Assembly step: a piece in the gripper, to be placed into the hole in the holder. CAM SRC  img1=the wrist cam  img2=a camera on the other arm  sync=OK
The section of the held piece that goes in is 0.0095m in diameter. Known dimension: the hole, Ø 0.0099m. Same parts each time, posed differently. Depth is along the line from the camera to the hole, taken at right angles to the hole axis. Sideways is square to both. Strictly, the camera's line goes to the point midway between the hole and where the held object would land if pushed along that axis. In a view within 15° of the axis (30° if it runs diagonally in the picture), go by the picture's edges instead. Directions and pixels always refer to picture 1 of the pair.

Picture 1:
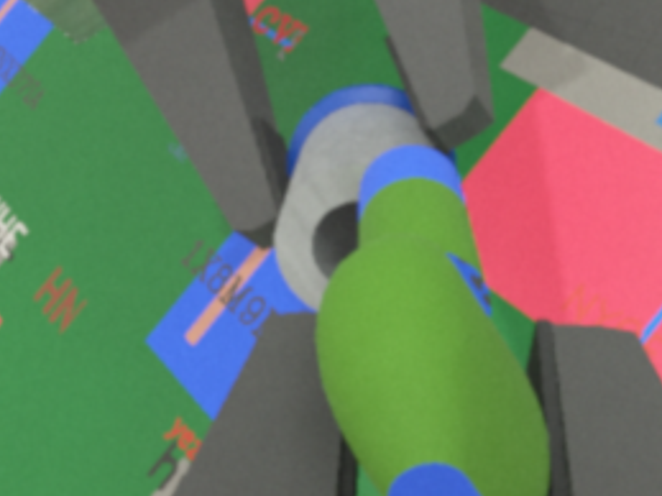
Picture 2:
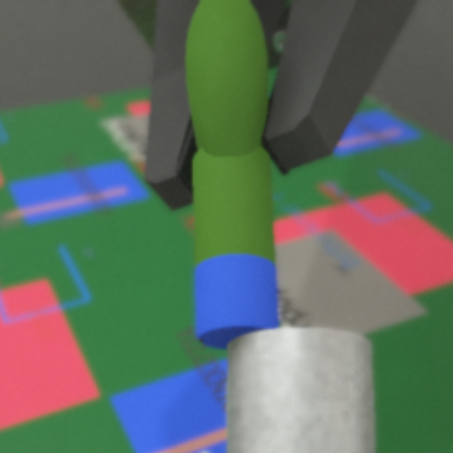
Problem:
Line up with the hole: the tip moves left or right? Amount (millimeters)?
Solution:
left, 4.2 mm
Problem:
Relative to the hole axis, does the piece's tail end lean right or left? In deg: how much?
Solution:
right, 3 degrees
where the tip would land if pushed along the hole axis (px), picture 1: (410, 190)
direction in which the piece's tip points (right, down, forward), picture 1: [0.00, -0.43, 0.90]
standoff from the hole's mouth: 0.4 mm

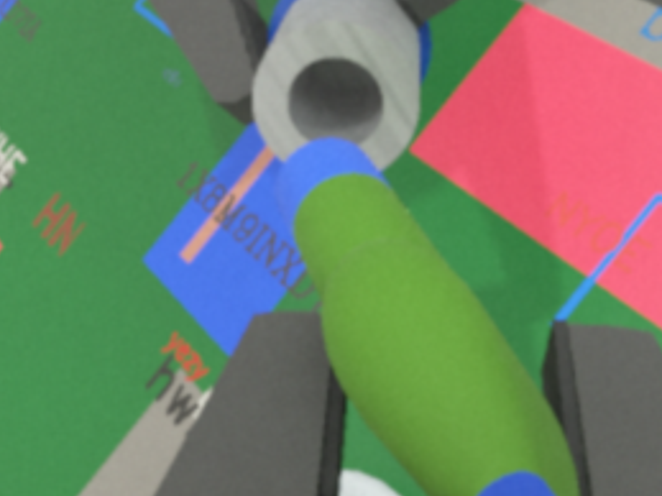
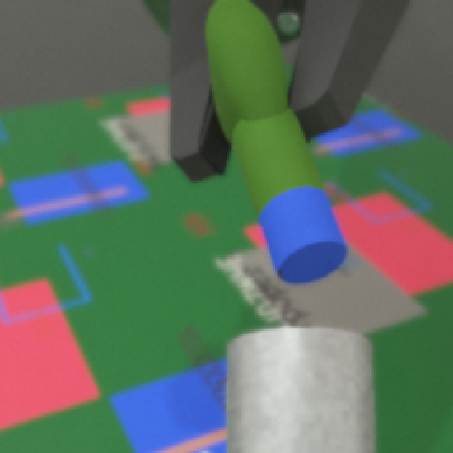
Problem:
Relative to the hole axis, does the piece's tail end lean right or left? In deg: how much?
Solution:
right, 18 degrees
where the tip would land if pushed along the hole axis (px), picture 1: (334, 139)
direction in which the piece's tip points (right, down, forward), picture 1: [-0.27, -0.45, 0.85]
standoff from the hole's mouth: 11.7 mm

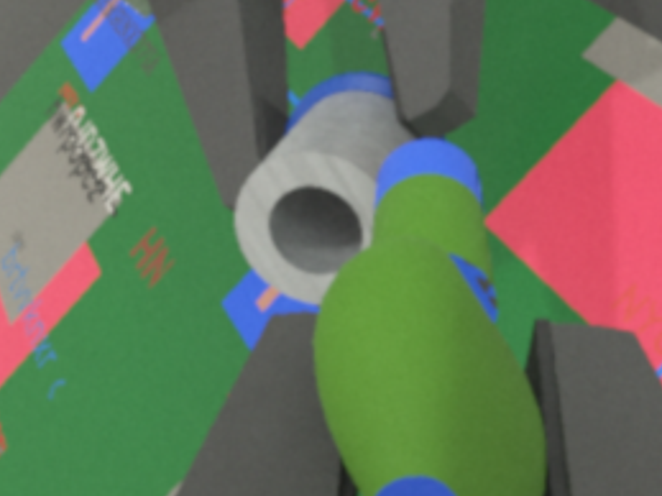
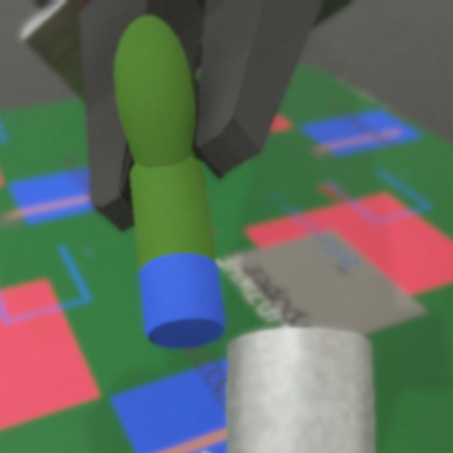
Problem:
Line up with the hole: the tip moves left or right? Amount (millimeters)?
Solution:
left, 7.4 mm
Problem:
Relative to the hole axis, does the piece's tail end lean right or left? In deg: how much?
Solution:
right, 9 degrees
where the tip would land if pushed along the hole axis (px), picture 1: (431, 178)
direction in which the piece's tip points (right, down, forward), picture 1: [0.05, -0.46, 0.89]
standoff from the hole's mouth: 1.8 mm
